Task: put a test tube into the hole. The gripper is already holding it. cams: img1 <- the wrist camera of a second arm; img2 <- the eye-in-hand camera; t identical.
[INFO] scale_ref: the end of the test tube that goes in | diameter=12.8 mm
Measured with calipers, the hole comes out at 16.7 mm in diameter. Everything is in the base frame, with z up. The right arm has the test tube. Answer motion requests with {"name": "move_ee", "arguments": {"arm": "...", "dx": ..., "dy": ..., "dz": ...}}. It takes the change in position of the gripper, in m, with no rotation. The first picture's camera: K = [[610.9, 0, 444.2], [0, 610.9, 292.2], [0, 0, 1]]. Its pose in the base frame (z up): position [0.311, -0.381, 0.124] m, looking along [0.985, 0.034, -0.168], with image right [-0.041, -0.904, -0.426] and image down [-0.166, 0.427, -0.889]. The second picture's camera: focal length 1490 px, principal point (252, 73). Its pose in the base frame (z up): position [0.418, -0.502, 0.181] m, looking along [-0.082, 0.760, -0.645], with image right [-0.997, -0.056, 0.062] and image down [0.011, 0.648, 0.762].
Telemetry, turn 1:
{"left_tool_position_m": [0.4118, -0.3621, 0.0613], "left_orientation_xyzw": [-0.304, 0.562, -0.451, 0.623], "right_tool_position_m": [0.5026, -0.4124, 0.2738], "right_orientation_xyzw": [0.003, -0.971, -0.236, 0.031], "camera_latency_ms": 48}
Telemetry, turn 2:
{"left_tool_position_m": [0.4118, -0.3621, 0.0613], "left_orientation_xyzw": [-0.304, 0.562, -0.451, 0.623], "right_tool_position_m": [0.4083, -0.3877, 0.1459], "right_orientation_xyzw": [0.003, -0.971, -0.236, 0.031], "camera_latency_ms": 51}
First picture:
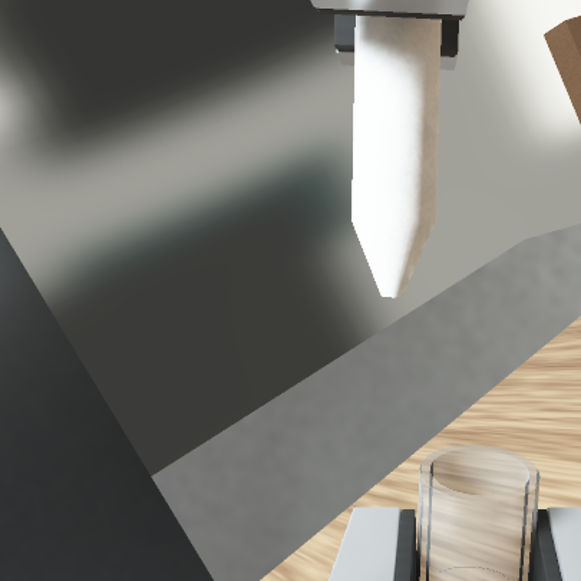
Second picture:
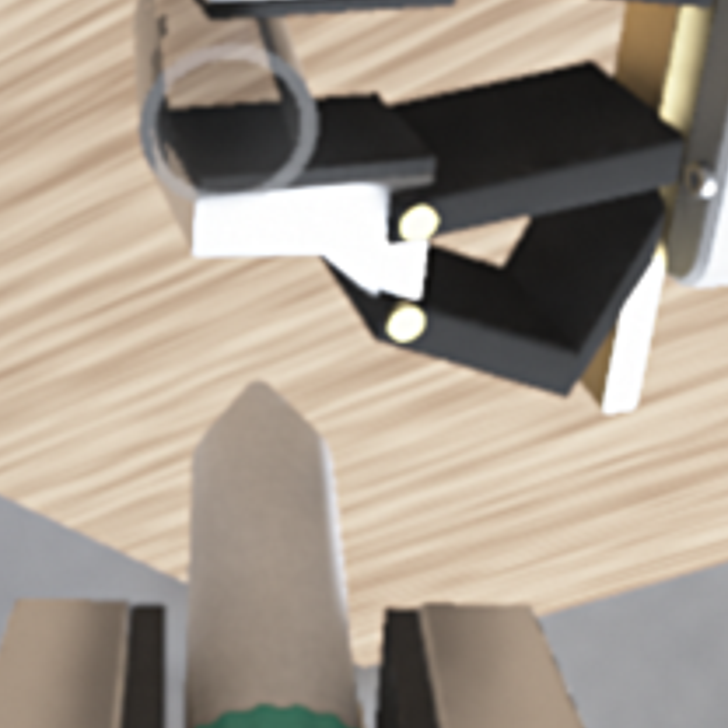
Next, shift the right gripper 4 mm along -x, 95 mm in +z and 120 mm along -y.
{"name": "move_ee", "arguments": {"arm": "right", "dx": -0.0040, "dy": -0.1200, "dz": 0.0950}}

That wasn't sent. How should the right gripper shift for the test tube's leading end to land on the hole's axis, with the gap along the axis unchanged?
{"name": "move_ee", "arguments": {"arm": "right", "dx": 0.0007, "dy": -0.0137, "dz": -0.0072}}
